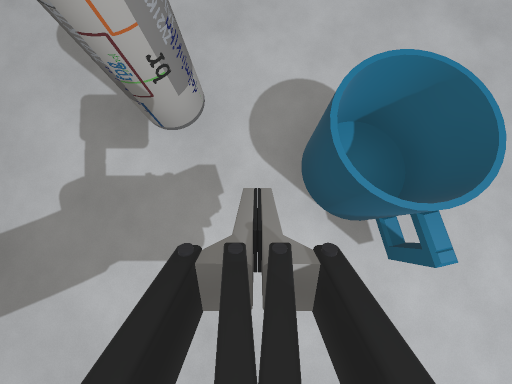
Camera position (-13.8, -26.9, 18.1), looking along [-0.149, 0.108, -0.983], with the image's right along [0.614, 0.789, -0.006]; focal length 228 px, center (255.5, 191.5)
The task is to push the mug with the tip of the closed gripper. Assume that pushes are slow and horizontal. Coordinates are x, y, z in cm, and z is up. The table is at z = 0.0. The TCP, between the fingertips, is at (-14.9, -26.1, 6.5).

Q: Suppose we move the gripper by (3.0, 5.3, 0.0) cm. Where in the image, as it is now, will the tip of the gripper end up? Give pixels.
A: (373, 189)

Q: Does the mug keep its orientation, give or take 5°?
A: No

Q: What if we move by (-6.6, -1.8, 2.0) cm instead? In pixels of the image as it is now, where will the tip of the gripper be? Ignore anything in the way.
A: (138, 112)

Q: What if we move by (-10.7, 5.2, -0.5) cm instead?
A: (217, 23)

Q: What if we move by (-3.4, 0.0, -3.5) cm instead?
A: (226, 173)

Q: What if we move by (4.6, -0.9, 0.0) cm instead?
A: (302, 293)

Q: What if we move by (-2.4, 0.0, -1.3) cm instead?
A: (232, 177)

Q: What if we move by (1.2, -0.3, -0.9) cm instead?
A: (267, 229)

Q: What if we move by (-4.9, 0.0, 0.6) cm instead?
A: (199, 131)
